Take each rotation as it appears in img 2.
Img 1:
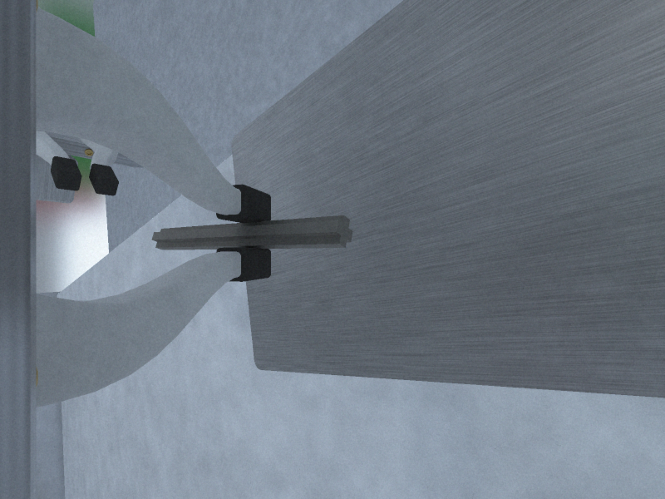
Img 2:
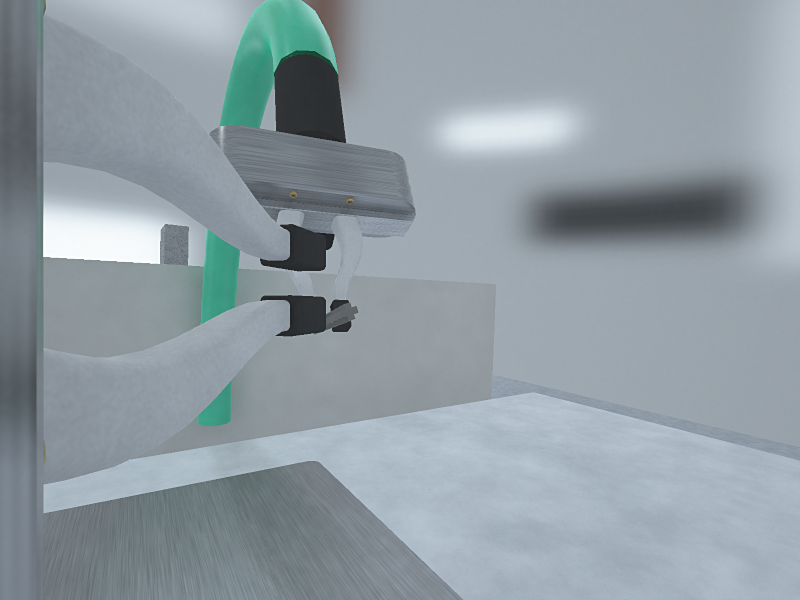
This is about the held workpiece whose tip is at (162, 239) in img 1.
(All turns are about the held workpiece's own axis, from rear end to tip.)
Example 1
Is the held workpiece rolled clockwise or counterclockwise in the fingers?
counterclockwise
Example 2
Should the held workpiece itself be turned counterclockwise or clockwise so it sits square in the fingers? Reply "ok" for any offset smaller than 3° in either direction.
clockwise
